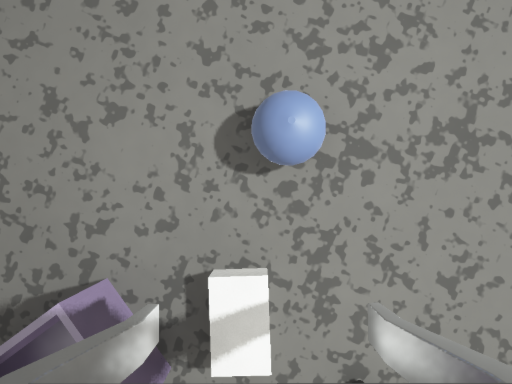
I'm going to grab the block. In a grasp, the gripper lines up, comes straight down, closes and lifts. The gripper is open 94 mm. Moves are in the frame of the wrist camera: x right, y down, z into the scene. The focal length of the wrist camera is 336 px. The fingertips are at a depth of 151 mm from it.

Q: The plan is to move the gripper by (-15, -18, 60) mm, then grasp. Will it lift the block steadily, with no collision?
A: No

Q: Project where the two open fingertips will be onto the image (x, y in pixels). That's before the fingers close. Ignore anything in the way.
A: (162, 258) and (312, 257)

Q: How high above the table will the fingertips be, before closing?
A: 8 mm

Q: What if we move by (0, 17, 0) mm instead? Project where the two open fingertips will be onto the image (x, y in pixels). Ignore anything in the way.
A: (158, 359) and (367, 359)

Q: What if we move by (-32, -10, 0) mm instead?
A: (87, 300) and (295, 299)
